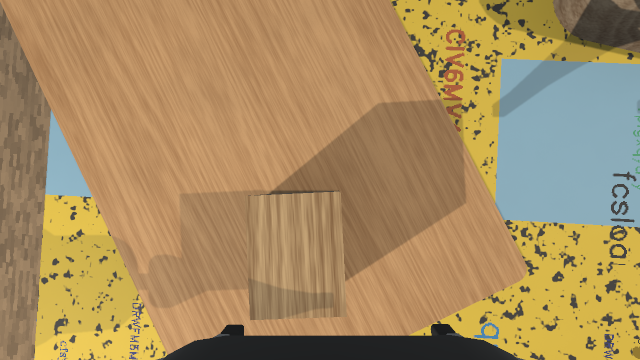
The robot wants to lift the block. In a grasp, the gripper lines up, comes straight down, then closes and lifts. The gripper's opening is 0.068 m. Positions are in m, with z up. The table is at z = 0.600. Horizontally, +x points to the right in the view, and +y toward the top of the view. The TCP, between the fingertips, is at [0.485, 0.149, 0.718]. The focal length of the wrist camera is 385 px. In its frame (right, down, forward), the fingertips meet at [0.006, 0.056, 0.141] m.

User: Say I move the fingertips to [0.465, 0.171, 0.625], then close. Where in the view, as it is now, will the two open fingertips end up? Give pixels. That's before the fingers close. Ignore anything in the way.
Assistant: [246, 240] and [358, 239]

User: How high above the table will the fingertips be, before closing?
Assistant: 0.025 m

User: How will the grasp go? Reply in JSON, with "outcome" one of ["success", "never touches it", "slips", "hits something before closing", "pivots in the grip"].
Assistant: {"outcome": "success"}

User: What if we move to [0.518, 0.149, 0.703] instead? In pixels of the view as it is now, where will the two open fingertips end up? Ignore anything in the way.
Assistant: [332, 320] and [503, 320]

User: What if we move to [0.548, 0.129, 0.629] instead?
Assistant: [383, 313] and [500, 313]

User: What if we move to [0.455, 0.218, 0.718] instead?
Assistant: [164, 148] and [346, 144]
